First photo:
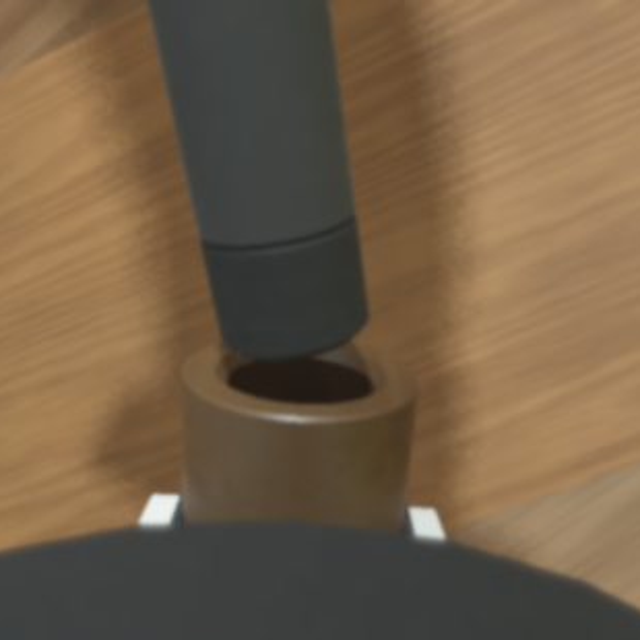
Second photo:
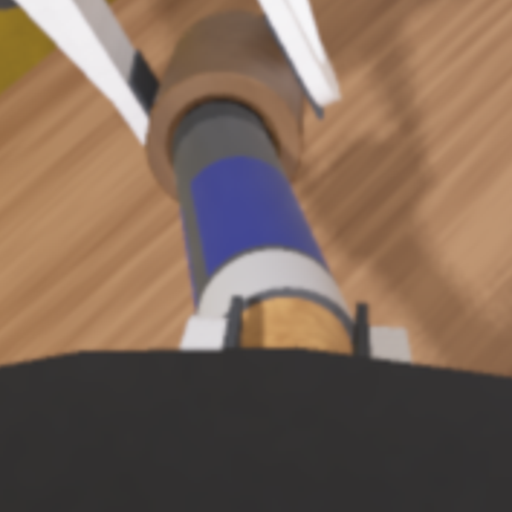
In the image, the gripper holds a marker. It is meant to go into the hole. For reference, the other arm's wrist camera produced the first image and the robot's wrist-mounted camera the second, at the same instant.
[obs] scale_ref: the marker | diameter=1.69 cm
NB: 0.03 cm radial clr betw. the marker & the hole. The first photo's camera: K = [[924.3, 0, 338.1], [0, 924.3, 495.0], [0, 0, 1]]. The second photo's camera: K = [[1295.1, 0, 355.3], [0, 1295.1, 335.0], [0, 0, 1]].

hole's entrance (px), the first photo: (301, 371)
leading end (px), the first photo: (296, 333)
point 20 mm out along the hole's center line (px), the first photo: (310, 195)
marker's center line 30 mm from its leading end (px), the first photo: (245, 42)
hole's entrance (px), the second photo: (223, 148)
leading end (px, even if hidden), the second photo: (220, 149)
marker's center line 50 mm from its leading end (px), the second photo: (246, 235)
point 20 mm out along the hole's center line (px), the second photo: (213, 194)
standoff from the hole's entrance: 5.1 mm
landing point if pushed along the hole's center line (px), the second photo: (222, 138)
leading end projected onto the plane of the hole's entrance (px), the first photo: (294, 375)

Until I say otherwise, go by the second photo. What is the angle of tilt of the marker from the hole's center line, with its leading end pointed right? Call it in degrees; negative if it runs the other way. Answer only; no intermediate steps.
-7

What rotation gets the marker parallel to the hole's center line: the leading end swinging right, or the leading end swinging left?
right

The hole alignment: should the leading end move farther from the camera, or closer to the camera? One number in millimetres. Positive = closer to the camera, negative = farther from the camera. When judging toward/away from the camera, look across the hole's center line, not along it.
-1.8

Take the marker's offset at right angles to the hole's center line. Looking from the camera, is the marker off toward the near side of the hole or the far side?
Near side

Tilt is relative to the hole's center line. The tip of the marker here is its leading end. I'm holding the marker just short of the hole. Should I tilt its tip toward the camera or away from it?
Toward the camera.

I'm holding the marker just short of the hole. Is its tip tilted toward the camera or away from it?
Away from the camera.
